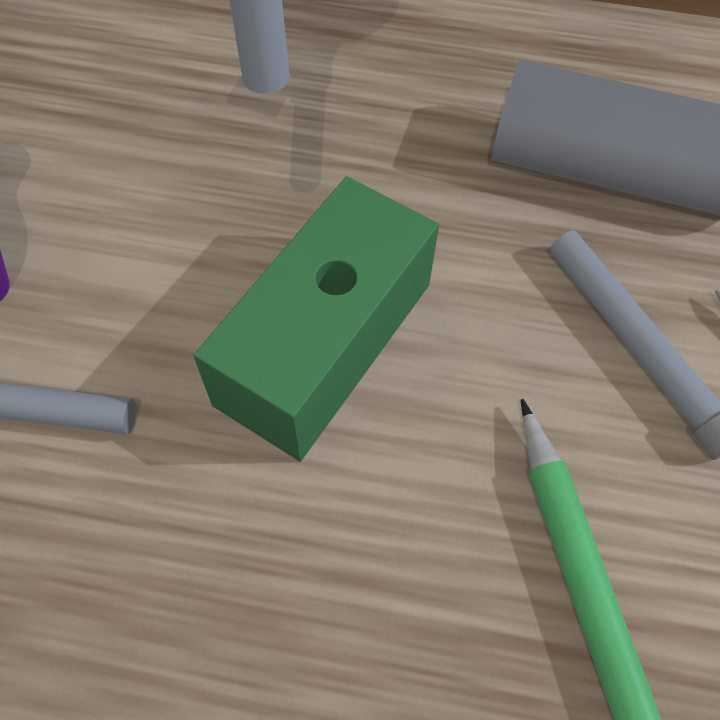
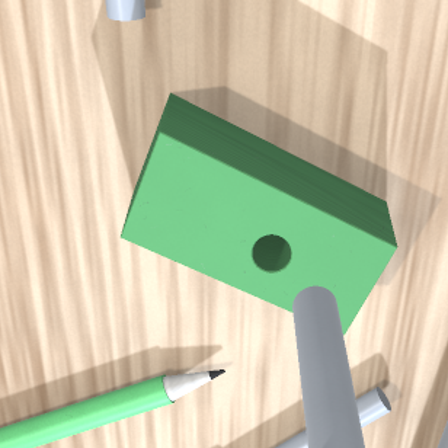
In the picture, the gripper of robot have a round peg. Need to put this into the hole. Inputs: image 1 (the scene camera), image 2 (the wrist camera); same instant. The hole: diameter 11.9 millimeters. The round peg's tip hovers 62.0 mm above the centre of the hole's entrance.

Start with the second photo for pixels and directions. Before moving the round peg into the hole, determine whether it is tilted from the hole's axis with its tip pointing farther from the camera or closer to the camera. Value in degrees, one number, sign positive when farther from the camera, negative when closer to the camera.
1
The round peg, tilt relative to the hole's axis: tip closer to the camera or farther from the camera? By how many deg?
farther, 1 deg
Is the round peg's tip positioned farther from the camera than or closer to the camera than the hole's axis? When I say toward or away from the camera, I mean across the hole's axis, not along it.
closer
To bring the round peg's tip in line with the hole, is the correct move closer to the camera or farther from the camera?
farther
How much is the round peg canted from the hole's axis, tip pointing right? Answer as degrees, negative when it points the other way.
-2
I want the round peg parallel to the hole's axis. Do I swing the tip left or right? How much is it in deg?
right, 2 deg
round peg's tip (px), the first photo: (266, 77)
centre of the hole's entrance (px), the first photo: (335, 276)
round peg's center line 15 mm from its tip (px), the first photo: (258, 19)
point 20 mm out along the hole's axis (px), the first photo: (334, 234)
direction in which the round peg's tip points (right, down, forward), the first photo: [0.00, 0.50, 0.87]
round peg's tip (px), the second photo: (314, 306)
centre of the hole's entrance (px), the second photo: (271, 253)
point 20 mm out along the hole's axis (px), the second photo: (271, 285)
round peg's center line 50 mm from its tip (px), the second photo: (333, 430)
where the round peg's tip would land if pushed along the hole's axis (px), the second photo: (306, 200)
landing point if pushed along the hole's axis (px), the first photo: (285, 242)
